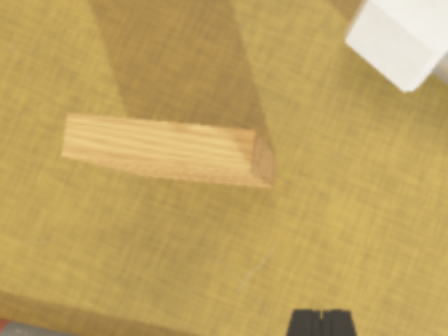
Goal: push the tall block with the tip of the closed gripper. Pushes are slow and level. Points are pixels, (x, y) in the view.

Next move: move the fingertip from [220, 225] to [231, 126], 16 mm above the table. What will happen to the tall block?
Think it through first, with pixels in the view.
In the view, it goes mostly up.
The center of mass is at [190, 157]. Projected to the push's height, it's at [205, 164].
The push's line passes right of the center of mass.
Pushing up, right of the center of mass, turns it counterclockwise.
Answer: It slides, and turns counterclockwise by about 30° (seen from above).
